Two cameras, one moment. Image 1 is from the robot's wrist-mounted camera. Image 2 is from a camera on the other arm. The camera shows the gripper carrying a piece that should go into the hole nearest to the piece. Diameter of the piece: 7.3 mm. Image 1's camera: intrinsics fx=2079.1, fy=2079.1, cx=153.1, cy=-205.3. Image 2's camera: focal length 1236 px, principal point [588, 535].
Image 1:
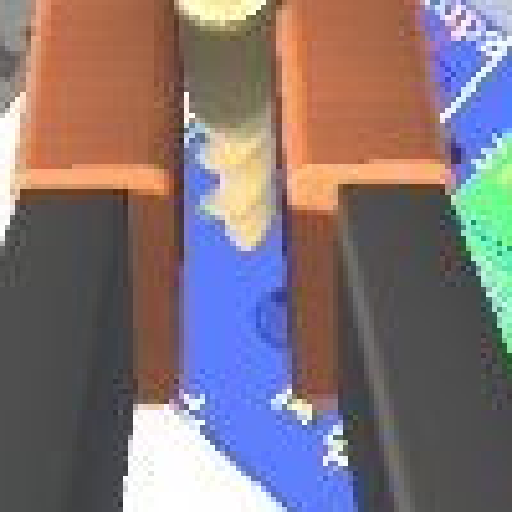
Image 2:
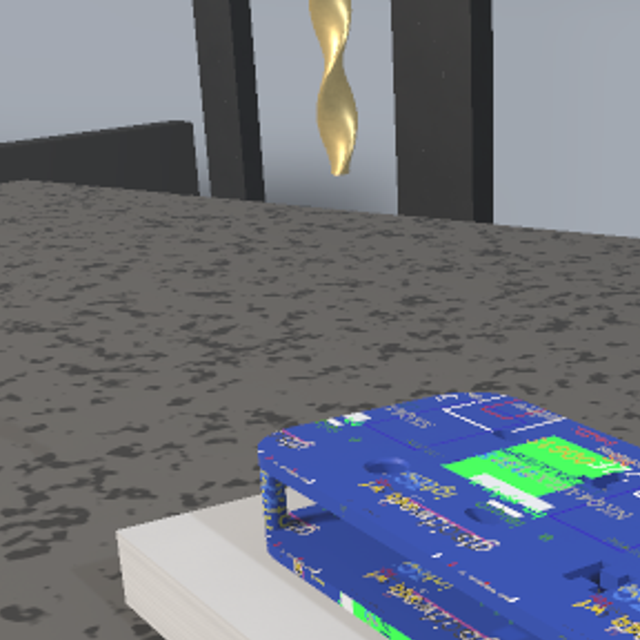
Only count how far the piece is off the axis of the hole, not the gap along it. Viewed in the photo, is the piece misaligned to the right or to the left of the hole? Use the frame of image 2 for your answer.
Left

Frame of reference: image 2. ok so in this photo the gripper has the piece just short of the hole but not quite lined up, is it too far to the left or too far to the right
too far to the left

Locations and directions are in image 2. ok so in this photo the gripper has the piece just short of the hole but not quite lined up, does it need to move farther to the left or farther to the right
farther to the right

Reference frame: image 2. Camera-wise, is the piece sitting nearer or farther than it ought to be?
farther

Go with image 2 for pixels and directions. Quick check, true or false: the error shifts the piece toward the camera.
False
